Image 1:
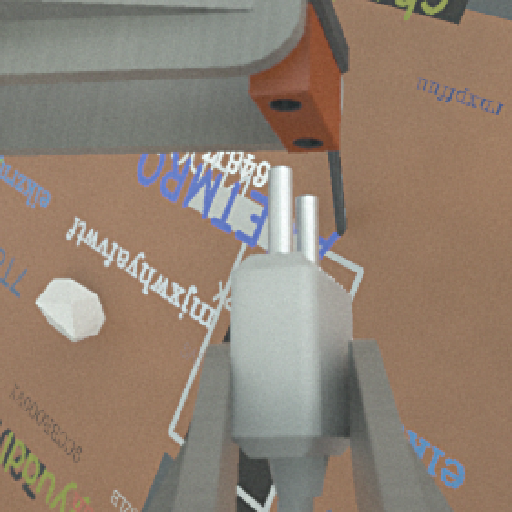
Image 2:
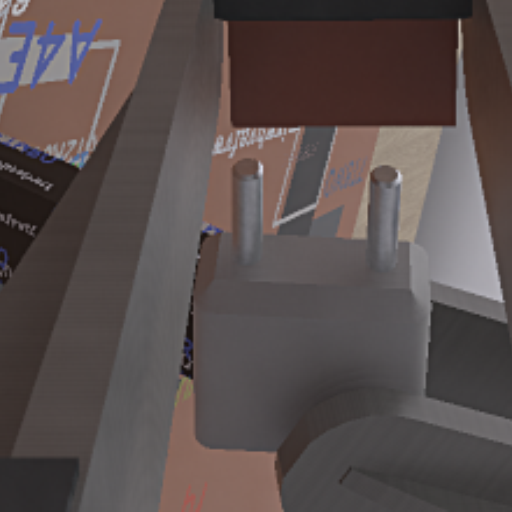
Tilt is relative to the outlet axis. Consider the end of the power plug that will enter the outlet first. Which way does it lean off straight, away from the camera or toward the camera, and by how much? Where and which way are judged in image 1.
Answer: Toward the camera, 2°
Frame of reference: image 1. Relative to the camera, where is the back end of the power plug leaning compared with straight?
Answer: Away from the camera
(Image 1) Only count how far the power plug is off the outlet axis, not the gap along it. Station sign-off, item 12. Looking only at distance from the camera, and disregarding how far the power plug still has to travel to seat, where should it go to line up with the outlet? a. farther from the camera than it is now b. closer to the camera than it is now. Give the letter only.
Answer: b
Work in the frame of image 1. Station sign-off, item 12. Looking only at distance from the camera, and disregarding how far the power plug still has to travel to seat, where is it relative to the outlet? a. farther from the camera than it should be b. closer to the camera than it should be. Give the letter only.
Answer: a
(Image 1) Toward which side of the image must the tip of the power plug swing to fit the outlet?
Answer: Right
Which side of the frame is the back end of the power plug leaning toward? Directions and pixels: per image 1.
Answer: Right
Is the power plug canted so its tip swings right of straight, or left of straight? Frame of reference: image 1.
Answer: Left
